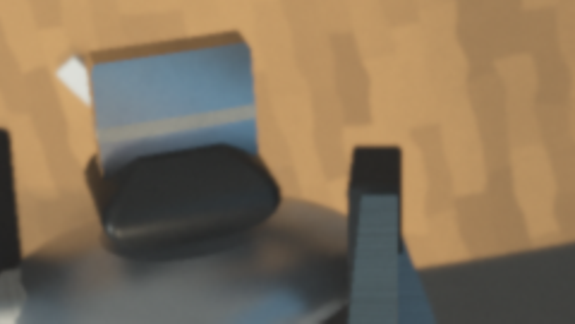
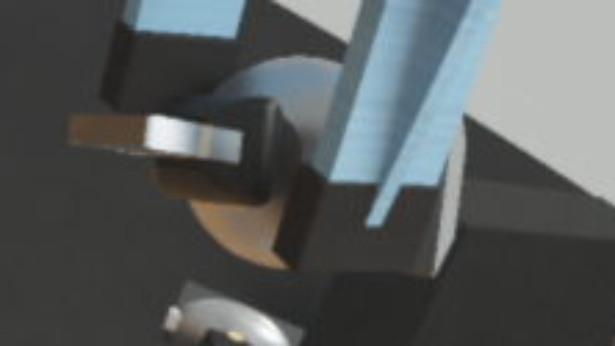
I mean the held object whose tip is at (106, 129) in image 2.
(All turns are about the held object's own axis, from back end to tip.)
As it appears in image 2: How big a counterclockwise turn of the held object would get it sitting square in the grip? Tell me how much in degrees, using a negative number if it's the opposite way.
-24
